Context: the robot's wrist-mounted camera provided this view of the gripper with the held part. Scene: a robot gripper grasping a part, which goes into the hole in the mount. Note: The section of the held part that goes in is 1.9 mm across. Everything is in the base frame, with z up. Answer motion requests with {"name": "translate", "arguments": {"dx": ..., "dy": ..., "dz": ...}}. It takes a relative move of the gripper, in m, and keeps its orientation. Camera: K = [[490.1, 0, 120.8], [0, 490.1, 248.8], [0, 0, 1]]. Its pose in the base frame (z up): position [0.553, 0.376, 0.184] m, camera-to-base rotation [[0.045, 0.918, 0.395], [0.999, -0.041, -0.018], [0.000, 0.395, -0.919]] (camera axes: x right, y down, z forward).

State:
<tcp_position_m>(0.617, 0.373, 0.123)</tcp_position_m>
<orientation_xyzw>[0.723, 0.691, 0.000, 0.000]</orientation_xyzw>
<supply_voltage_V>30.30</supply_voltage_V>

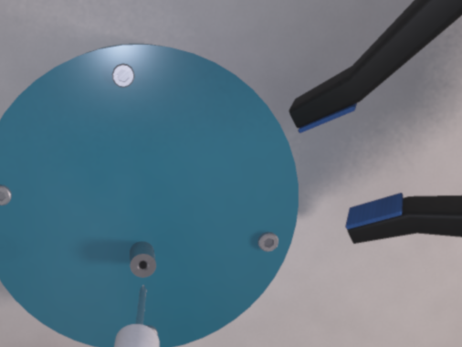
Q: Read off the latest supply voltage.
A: 30.30 V
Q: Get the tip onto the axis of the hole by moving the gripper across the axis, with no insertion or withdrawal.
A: {"name": "translate", "arguments": {"dx": 0.000, "dy": 0.000, "dz": 0.000}}
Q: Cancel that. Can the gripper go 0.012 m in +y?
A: {"name": "translate", "arguments": {"dx": 0.000, "dy": 0.012, "dz": 0.000}}
